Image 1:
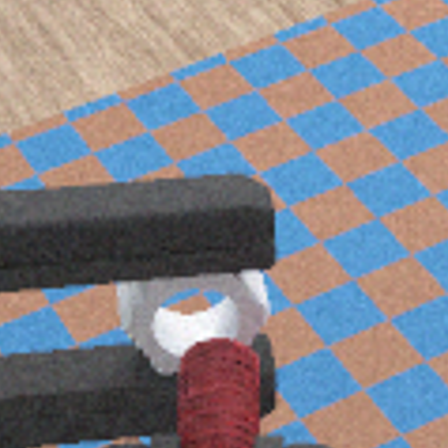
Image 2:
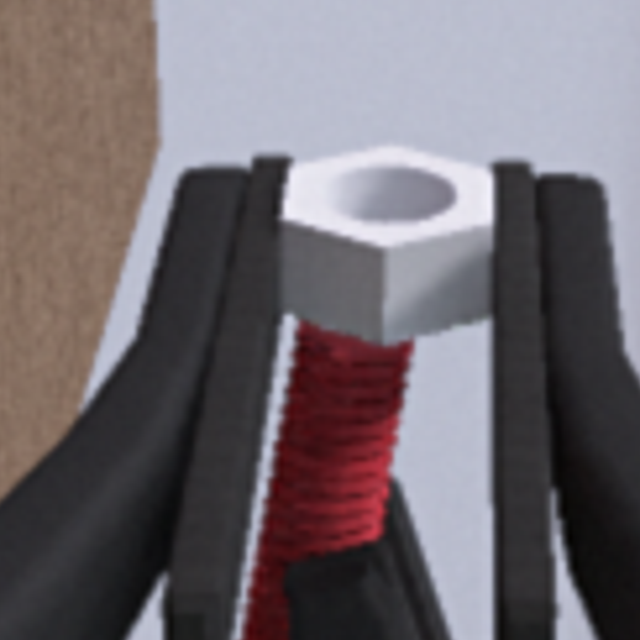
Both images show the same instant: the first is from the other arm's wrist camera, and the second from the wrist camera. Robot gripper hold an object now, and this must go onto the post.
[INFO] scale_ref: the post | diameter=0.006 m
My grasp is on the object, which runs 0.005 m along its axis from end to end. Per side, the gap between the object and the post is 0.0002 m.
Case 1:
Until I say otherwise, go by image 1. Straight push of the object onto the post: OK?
Not yet. Swing the object's rear end 7° right and 10° towards the camera, pivoting on its leading end. Move the object 1.8 mm right and 1.0 mm away from the camera. Then slide it straight on.

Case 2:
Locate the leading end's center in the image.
(196, 323)

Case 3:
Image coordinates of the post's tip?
(219, 362)

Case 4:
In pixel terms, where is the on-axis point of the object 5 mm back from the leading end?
(190, 281)

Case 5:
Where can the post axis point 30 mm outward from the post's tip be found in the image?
(225, 90)

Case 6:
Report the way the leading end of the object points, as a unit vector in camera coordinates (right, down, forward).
[0.13, 0.57, -0.81]

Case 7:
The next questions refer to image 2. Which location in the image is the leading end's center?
(387, 292)

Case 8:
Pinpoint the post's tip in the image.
(356, 330)

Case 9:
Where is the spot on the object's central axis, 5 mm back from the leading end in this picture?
(389, 195)

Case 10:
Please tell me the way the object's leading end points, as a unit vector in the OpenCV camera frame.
[-0.02, 0.96, 0.29]

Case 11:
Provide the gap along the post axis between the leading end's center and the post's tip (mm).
2.8 mm

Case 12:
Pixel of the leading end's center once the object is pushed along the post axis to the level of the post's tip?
(377, 348)

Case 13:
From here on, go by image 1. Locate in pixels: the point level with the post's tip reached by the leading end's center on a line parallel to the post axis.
(195, 352)

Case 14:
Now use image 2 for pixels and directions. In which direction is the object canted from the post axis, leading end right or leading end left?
Right

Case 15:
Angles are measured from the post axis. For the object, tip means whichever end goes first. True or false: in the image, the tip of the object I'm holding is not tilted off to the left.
True

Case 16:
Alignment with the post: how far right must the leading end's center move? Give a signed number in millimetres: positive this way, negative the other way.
-1.1

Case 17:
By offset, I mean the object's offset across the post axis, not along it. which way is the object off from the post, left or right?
right
